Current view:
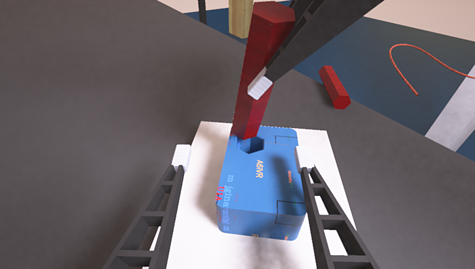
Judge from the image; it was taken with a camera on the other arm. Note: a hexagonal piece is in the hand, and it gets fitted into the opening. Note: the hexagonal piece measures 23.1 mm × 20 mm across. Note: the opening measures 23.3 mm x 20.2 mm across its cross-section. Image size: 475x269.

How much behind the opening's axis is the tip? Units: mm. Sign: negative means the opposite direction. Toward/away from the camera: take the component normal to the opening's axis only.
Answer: +12
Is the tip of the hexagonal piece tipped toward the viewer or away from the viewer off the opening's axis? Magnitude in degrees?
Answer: 13° away
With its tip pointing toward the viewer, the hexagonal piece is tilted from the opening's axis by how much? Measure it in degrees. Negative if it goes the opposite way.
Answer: -13
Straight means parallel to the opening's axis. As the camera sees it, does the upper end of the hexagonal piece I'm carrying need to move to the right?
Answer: No
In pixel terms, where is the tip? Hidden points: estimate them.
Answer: (244, 128)
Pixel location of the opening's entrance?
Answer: (249, 142)
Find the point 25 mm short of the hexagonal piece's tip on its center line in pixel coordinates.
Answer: (249, 106)
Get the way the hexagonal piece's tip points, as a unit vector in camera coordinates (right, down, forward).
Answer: [-0.13, 0.60, 0.79]
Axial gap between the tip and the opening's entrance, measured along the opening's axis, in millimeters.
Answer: 4 mm
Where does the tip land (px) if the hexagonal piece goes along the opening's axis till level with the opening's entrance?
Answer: (244, 132)
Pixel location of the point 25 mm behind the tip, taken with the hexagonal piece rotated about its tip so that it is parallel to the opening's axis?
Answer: (245, 101)
